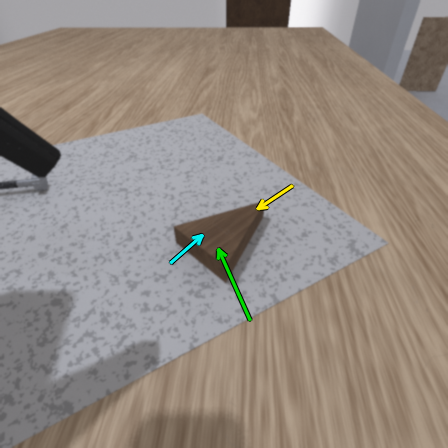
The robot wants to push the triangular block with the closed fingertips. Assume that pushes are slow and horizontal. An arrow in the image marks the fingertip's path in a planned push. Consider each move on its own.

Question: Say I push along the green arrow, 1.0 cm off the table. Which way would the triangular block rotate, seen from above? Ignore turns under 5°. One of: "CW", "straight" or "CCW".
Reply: CW

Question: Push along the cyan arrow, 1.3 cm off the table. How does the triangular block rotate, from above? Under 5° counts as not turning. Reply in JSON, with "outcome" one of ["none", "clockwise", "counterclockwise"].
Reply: {"outcome": "clockwise"}
